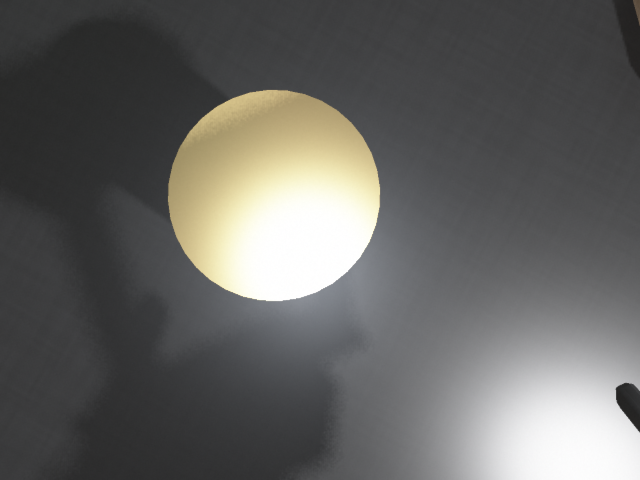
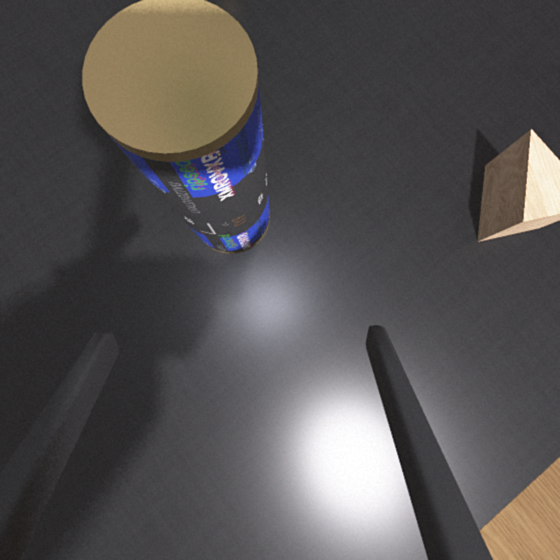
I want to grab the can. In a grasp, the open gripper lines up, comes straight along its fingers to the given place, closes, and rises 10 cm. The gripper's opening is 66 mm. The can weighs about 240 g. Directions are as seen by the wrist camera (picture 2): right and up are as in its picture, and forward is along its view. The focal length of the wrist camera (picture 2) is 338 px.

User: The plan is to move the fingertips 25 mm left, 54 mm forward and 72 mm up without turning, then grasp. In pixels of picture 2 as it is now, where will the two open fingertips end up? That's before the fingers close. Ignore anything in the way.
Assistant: [119, 146] and [276, 143]

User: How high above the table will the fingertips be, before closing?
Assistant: 93 mm

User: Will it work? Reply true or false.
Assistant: true
